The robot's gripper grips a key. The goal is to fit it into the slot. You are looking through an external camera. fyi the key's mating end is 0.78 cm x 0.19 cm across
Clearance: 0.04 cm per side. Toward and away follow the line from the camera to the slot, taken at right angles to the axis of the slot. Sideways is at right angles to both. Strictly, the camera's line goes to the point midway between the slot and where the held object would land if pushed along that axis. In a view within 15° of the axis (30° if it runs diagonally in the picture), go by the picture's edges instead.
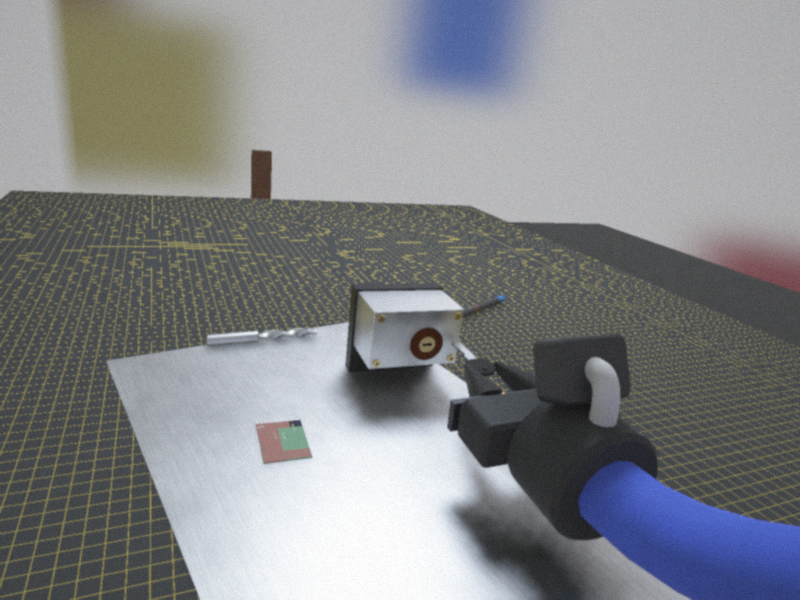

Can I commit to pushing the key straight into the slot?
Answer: Not yet. Tilt the key's tail end 3° toward the viewer, pivoting on its leading end. Shift the key 17.5 mm to the left and 15.9 mm toward the viewer. Then push it straight in.
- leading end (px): (453, 341)
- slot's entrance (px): (427, 344)
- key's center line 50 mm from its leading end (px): (483, 370)
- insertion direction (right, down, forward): [-0.34, -0.37, 0.87]
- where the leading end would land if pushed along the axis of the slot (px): (453, 341)
